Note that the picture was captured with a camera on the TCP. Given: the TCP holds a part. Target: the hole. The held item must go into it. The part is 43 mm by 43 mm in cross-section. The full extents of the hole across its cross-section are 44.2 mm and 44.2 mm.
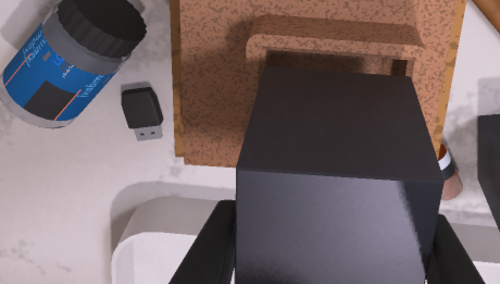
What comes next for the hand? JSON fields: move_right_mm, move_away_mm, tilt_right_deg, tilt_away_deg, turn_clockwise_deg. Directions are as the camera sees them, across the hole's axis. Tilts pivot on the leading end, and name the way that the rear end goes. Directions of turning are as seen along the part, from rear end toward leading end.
{"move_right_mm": -0.2, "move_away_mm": 0.0, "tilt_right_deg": 0, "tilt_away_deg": 0, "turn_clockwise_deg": 0}
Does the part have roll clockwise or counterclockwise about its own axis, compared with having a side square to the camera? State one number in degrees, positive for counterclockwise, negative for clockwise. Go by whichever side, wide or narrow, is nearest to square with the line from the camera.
-5
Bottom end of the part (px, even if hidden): (332, 133)
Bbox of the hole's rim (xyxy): [260, 52, 408, 180]
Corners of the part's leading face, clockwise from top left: (266, 66), (409, 77), (391, 194), (261, 186)
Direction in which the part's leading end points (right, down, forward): [0.00, -0.36, 0.93]
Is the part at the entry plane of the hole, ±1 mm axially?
No
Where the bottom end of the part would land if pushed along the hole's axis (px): (332, 119)
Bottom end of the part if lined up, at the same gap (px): (331, 133)
